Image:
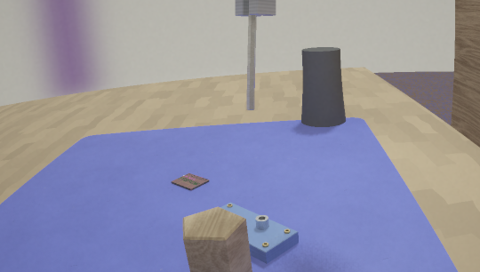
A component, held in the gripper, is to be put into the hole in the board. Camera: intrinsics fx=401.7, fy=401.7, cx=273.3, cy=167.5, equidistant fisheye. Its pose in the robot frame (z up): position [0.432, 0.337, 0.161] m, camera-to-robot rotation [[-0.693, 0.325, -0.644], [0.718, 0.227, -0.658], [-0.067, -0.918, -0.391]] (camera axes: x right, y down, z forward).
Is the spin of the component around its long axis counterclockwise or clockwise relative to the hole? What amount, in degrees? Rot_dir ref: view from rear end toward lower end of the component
Can't tell exactly from this view: probably between 15° clockwise and 43° counterclockwise. A closer look or another angle would help.
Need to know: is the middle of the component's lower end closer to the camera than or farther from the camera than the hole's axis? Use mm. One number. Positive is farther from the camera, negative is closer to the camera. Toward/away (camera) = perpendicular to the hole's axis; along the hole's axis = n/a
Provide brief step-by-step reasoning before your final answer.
Lower end at [250, 109], hole at [261, 218]
Gap along the axis ≈ 79.2 mm
Pushed straight in, it lands at [260, 217]
Its miss has a component of 0.9 px farther from the camera
Scale that way ≈ 0.69 px/mm
Offset = 0.9 / 0.69 = 1.3 mm
So: 1.3
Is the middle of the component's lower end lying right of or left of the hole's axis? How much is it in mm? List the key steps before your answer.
Lower end at [250, 109], hole at [261, 218]
Gap along the axis ≈ 79.2 mm
Pushed straight in, it lands at [260, 217]
Its miss has a component of 1.5 px left
Scale that way ≈ 1.4 px/mm
Offset = 1.5 / 1.4 = 1.1 mm
So: 1.1 mm left
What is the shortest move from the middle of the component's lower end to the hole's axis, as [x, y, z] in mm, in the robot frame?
[0.1, 1.7, 0.0]
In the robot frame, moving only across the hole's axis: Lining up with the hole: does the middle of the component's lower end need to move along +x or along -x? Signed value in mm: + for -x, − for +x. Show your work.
Move right ≈ 1.1 mm, along [-0.75, 0.67, 0.00]
Move farther from the camera ≈ -1.3 mm, along [-0.67, -0.75, 0.00]
x: 1.1 × -0.75 + -1.3 × -0.67 = 0.0 mm
So: 0.0
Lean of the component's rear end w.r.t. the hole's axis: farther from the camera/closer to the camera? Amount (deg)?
7° farther
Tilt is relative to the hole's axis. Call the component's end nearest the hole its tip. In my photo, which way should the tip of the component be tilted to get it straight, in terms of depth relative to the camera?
Away from the camera
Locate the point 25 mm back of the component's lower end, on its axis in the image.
[251, 71]
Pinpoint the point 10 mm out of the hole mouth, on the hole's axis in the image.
[260, 205]
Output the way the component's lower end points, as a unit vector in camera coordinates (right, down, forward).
[-0.03, 0.96, 0.27]
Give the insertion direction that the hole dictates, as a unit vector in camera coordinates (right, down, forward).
[0.07, 0.92, 0.39]
